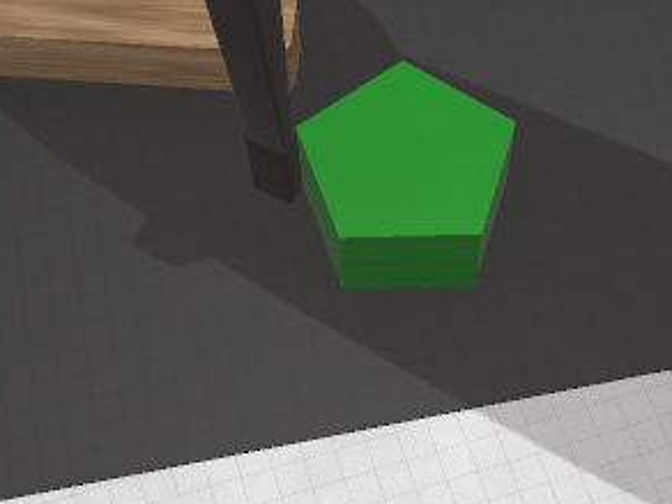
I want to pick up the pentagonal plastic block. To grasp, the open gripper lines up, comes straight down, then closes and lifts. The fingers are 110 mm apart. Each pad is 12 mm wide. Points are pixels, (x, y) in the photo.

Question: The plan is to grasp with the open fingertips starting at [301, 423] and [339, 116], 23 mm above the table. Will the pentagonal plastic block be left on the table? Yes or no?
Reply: Yes
